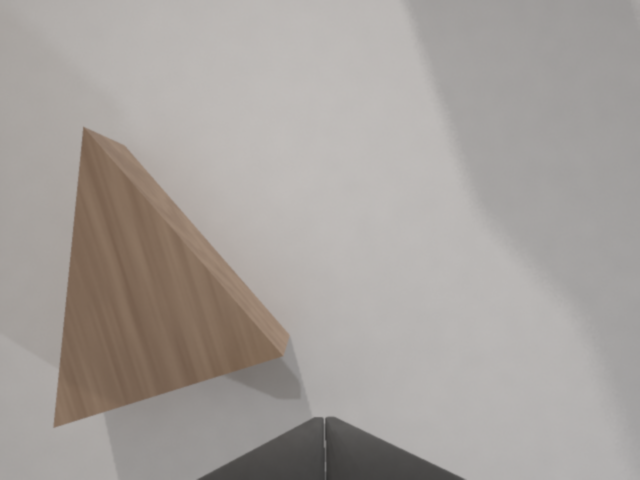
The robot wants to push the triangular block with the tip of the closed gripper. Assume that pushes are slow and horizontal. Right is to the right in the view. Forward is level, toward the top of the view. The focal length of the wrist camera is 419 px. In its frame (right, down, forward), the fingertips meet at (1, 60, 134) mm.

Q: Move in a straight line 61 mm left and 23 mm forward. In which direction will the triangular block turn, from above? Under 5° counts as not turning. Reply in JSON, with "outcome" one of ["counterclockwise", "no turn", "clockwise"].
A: {"outcome": "clockwise"}
